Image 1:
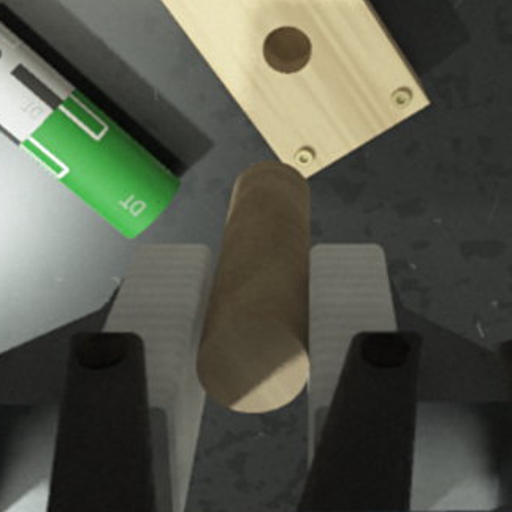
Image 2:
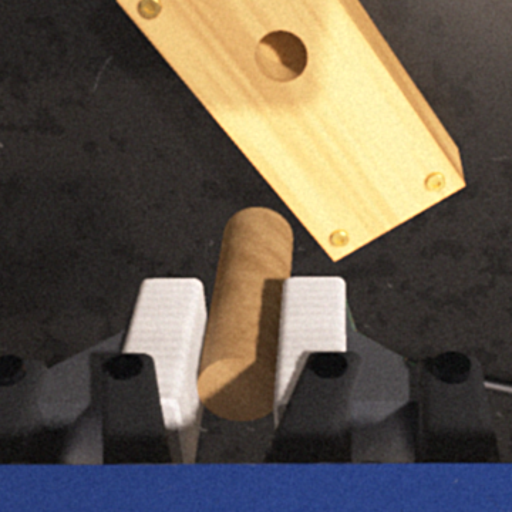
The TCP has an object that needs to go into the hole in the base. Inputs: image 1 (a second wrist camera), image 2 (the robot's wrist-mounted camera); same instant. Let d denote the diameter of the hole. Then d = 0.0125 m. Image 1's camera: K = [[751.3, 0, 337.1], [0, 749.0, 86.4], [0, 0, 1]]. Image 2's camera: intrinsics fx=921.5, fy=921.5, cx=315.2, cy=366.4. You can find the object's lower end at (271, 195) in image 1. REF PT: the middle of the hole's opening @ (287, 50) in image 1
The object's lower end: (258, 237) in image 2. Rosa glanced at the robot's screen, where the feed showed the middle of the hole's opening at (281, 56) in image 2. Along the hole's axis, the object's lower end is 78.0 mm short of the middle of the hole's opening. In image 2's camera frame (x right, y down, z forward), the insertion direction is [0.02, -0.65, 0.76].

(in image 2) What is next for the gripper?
It's lined up and straight, so guide it straight in.
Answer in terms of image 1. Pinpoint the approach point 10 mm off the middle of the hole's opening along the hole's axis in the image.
(286, 61)
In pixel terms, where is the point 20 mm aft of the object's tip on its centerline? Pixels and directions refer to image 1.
(263, 268)
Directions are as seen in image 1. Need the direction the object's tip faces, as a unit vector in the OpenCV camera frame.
[-0.03, -0.32, 0.95]
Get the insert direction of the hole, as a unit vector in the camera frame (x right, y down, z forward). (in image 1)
[-0.03, -0.32, 0.95]
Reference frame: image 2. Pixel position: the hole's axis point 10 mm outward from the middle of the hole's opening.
(279, 74)
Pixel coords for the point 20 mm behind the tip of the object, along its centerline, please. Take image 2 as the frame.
(249, 308)
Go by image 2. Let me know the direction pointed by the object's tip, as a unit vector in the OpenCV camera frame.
[0.02, -0.65, 0.76]
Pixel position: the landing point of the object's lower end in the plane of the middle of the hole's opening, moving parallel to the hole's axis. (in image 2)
(280, 55)
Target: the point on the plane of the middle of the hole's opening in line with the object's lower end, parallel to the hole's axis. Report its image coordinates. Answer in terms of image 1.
(287, 51)
